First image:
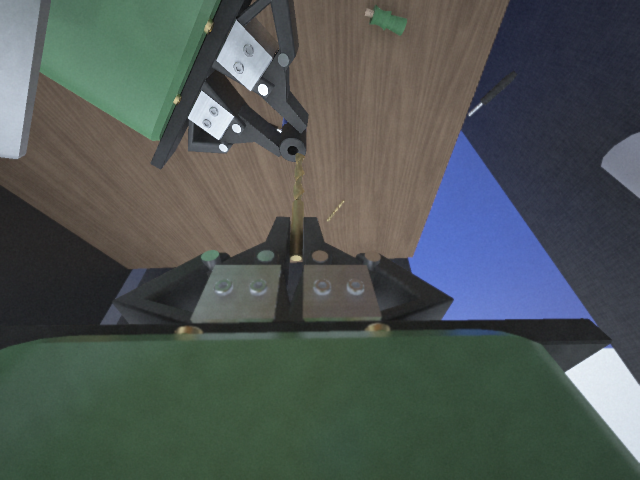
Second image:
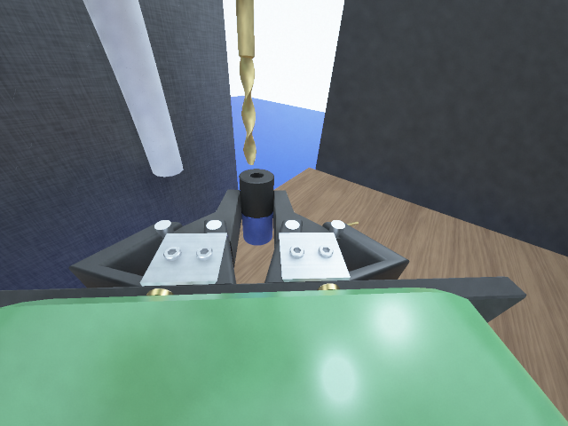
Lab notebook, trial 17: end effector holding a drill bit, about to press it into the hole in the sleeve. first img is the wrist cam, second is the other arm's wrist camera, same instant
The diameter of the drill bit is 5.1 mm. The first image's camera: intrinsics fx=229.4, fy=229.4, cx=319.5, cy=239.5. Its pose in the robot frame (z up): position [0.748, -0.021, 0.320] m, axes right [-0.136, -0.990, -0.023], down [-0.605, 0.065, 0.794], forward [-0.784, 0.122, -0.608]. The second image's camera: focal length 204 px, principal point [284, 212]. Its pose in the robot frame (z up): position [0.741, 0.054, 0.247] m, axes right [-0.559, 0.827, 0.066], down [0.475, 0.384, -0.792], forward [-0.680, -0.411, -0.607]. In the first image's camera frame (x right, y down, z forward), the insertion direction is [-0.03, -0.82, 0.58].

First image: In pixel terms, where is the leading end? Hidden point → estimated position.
[300, 155]

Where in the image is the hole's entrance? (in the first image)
[292, 150]

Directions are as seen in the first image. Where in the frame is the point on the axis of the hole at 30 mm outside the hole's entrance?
[290, 189]

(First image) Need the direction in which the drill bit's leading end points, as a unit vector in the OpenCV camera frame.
[-0.03, -0.82, 0.57]

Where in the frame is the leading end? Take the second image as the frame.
[250, 163]

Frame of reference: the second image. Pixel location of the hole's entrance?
[256, 175]

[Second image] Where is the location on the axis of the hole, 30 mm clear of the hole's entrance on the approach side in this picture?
[254, 89]

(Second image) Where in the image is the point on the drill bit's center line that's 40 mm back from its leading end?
[245, 34]

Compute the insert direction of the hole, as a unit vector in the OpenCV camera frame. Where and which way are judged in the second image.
[-0.05, 0.83, 0.56]

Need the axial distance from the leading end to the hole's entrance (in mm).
3.9 mm

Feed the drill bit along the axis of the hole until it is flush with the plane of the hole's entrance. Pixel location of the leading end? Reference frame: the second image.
[250, 171]

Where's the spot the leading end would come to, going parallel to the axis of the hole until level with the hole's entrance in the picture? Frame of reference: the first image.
[300, 151]

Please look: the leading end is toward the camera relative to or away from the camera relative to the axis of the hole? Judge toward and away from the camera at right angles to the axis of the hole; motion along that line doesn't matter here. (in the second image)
Away

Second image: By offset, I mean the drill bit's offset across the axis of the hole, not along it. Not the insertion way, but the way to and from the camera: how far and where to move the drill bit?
3.2 mm closer to the camera
